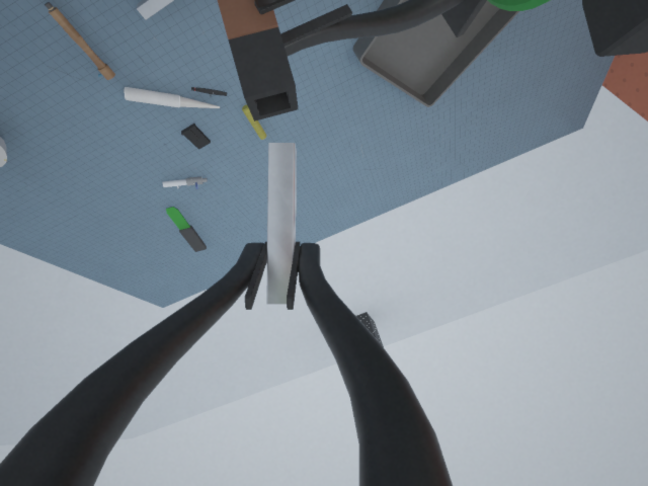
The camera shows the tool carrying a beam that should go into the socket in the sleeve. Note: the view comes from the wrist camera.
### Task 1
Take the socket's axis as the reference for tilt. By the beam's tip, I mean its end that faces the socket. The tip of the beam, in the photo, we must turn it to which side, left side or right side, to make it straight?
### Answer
left
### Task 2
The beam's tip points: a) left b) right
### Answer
b
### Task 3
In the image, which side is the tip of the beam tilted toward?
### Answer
Right
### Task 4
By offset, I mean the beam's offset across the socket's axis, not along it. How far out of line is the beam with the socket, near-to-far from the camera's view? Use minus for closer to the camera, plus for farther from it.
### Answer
+12.1 mm
